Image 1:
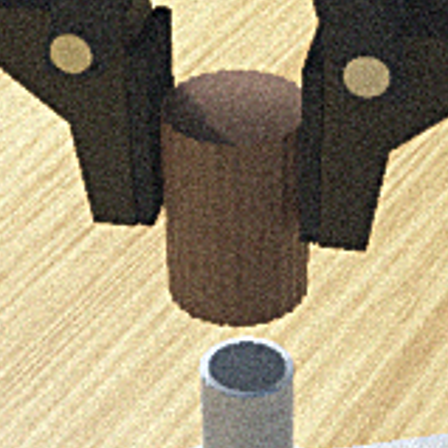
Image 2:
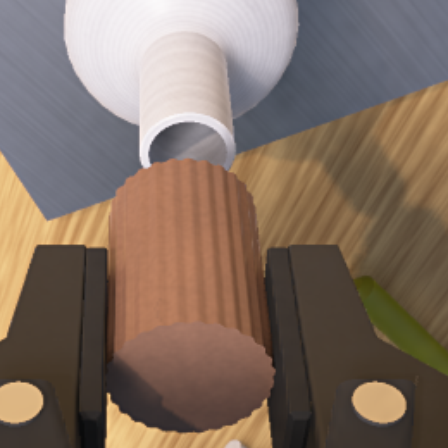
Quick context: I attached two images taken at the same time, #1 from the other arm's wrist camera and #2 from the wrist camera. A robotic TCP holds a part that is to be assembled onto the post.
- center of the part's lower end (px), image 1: (237, 283)
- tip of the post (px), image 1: (246, 365)
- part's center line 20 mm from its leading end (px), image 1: (235, 141)
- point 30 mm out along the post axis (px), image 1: (244, 161)
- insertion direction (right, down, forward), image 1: [0.07, 0.82, 0.57]
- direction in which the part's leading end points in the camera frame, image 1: [0.07, 0.82, 0.57]
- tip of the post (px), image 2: (187, 154)
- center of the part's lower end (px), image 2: (182, 217)
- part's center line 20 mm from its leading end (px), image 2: (188, 345)
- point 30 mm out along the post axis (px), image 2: (197, 331)
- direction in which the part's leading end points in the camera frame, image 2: [0.00, -0.72, 0.69]
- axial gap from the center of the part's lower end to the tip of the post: 12 mm
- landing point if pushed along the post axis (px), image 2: (179, 152)
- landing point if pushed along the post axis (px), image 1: (239, 363)
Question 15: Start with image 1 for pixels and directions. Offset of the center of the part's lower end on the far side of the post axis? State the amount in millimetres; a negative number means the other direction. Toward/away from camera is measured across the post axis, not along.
1
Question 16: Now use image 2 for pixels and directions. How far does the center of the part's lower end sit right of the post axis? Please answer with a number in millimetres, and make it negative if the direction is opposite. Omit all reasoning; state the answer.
-1
